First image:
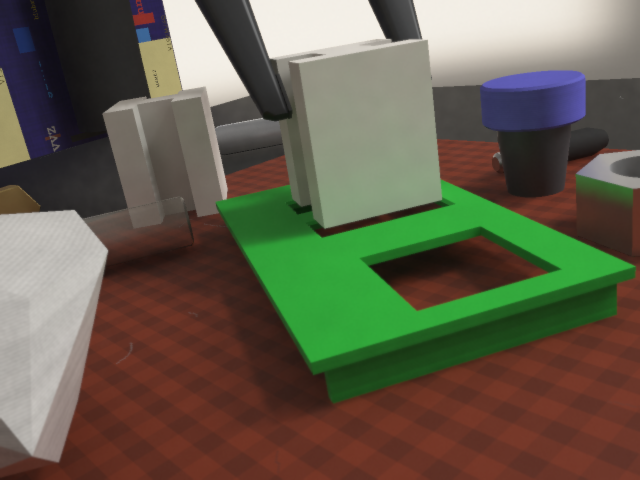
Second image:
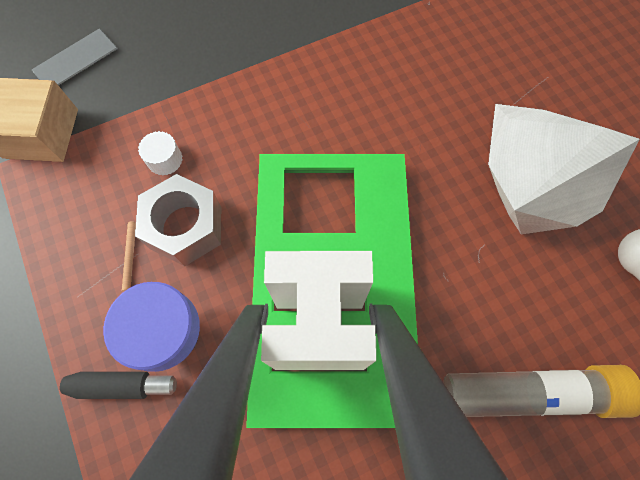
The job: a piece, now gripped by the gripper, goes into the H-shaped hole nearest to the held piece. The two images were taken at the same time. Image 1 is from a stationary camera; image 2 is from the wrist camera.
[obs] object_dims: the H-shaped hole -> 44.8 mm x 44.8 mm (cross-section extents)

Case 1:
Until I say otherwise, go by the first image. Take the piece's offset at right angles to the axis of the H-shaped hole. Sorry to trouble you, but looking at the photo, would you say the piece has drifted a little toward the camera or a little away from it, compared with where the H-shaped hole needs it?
away
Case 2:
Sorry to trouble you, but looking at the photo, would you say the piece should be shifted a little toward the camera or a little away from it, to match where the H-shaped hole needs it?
toward
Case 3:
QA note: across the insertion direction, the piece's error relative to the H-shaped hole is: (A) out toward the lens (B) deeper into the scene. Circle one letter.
B
